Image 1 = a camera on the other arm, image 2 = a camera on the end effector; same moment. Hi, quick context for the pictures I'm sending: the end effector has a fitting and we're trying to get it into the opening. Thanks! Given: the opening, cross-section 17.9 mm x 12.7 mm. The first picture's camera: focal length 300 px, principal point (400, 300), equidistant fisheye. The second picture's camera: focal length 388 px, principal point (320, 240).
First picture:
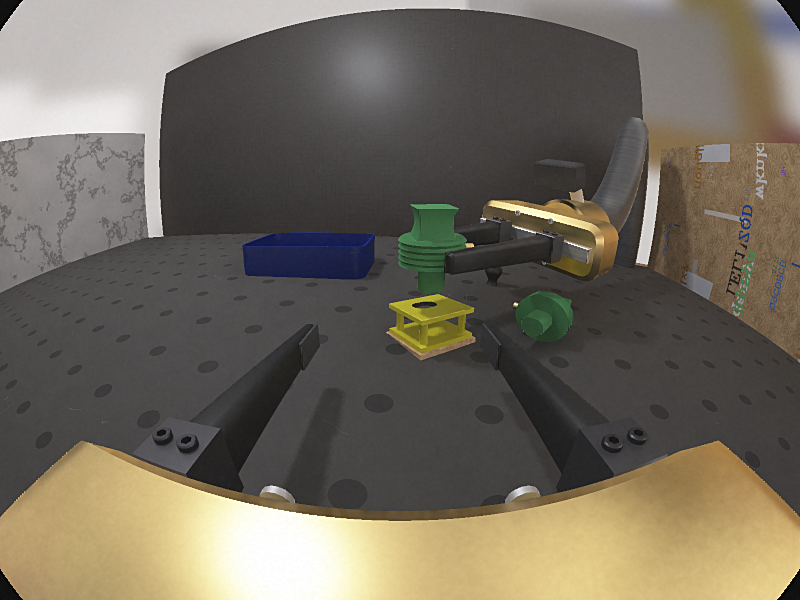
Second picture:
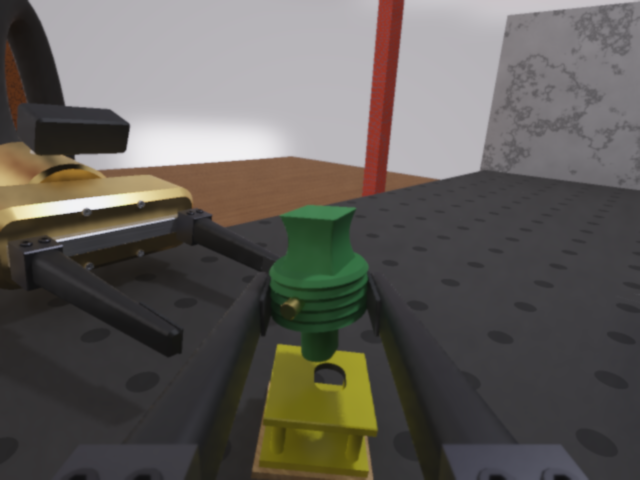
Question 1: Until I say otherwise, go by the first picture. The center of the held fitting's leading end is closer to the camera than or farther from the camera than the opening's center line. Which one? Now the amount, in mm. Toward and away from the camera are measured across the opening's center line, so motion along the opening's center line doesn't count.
closer, 3.8 mm
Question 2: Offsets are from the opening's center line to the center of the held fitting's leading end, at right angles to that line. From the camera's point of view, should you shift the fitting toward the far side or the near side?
The far side
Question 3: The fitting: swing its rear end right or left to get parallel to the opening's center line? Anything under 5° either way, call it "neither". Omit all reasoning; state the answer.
neither
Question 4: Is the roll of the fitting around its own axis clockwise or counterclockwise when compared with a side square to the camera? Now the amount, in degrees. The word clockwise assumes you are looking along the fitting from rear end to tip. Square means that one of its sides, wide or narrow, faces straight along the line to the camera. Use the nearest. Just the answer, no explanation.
counterclockwise, 17°
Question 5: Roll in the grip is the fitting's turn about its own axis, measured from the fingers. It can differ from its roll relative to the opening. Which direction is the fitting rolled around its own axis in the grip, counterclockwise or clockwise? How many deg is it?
clockwise, 21°
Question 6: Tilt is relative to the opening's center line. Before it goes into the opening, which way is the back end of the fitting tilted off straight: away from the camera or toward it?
The back end is tilted 8° toward the camera.
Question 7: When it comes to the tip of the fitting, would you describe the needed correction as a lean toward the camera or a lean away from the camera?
Toward
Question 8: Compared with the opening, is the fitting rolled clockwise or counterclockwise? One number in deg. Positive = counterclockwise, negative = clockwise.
-21
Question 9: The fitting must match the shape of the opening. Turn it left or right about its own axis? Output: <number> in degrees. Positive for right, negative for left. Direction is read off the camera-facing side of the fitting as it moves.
21
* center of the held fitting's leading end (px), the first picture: (431, 289)
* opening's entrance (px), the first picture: (424, 304)
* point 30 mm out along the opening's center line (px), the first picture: (425, 260)
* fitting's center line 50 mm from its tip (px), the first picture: (433, 211)
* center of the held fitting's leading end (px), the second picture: (320, 350)
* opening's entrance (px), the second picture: (330, 376)
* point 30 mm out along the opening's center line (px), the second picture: (340, 308)
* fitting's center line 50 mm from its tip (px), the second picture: (320, 220)
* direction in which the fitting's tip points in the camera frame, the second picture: [0.00, 0.97, 0.24]
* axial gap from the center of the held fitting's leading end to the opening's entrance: 11.9 mm
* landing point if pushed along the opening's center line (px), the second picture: (316, 376)
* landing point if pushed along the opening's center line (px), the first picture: (430, 306)
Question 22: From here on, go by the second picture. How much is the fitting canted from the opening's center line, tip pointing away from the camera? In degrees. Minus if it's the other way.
-4
